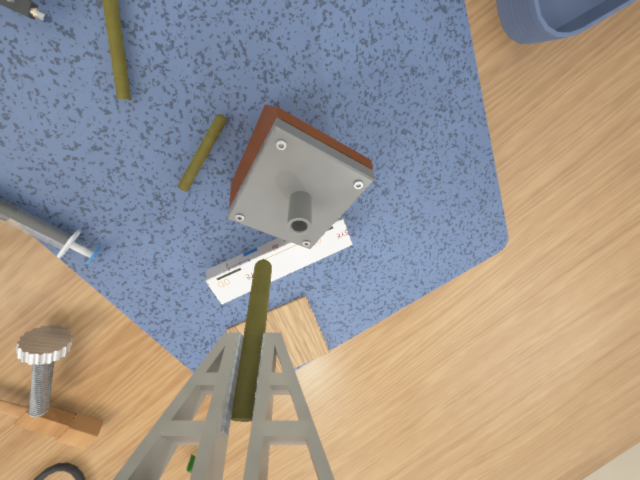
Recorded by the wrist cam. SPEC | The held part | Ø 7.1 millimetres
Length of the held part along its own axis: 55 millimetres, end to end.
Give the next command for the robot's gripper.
Tilt the held part's tail end 2° to the near side, pivoting on its leading end. Move the held part 13.3 mm right. Then push it straight in.
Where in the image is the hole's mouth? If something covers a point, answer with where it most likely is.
(299, 226)
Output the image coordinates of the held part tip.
(264, 260)
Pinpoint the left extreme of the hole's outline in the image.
(291, 226)
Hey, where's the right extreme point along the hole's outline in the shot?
(307, 227)
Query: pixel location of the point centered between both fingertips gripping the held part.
(253, 335)
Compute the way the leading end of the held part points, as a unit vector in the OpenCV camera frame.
[-0.01, -0.78, 0.63]
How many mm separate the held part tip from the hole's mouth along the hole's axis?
20.4 mm
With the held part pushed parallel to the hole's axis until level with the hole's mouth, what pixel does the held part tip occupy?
(269, 224)
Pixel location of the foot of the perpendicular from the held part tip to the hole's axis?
(297, 263)
